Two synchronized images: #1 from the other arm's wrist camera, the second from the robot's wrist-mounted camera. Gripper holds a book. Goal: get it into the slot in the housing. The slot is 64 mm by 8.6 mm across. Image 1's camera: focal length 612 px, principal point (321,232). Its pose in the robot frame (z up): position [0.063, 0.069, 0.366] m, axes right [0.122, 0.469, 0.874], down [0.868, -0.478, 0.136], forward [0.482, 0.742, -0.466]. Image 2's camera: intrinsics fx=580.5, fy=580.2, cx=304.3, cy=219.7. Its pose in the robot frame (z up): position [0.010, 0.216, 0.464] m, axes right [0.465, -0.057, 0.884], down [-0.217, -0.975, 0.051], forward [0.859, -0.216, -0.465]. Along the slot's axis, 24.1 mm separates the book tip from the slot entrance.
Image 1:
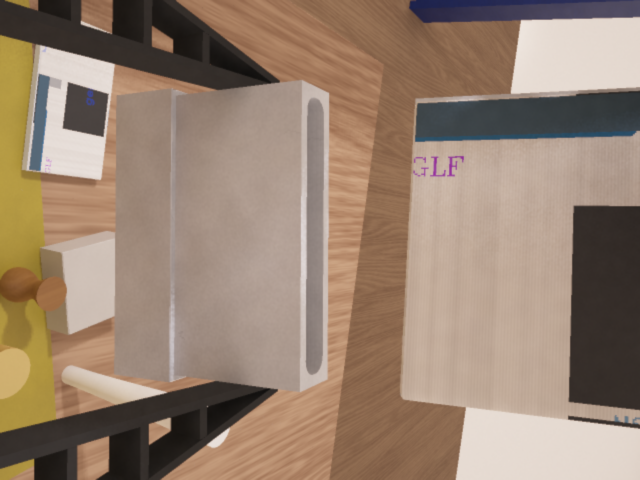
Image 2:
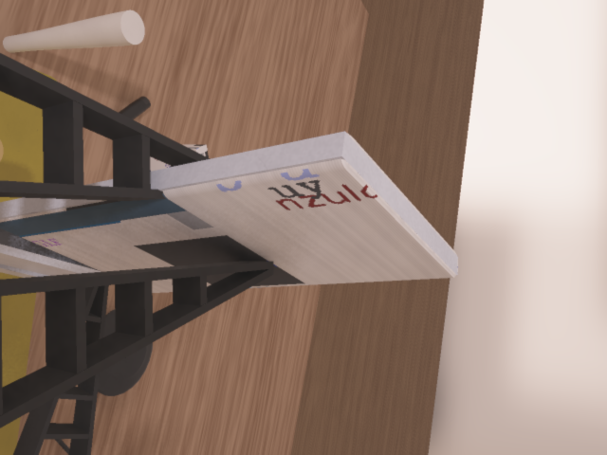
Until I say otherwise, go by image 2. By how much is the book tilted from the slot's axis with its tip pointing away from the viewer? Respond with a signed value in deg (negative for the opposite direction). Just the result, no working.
-3
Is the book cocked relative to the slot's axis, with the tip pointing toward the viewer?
yes
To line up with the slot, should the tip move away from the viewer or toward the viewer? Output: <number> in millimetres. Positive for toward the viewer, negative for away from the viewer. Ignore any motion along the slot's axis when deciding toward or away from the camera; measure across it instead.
+1
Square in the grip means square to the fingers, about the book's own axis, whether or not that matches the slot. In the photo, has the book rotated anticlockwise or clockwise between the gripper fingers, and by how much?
It has rotated 23° clockwise between the fingers.
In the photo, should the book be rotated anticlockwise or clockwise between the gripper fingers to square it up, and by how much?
It should be rotated 23° anticlockwise between the fingers.
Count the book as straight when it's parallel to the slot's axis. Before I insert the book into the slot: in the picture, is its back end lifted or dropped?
Lifted
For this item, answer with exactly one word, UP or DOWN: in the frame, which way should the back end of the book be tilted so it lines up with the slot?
DOWN
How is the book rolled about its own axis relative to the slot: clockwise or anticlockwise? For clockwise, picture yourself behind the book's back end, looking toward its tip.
clockwise
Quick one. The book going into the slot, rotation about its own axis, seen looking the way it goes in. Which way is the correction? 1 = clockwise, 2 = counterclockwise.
2
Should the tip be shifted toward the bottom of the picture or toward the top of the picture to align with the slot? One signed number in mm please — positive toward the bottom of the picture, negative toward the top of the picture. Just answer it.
-4
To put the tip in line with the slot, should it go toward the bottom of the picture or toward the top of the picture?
up
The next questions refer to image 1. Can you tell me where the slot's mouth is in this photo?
(315,235)
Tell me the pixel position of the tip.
(410,246)
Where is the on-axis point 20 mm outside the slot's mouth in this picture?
(397,236)
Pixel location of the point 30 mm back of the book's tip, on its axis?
(564,252)
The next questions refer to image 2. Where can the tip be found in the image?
(86,253)
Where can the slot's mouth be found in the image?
(38,240)
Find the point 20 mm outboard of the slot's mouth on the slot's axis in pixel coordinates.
(74,241)
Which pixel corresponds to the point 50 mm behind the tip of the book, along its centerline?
(210,239)
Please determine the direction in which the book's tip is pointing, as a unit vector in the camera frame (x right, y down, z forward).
[-0.85, 0.10, 0.52]
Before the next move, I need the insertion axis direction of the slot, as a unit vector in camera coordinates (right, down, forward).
[-0.82, 0.01, 0.57]
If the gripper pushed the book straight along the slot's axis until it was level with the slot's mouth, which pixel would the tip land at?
(41,252)
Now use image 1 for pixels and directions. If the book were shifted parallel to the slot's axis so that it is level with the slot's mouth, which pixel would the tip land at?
(308,245)
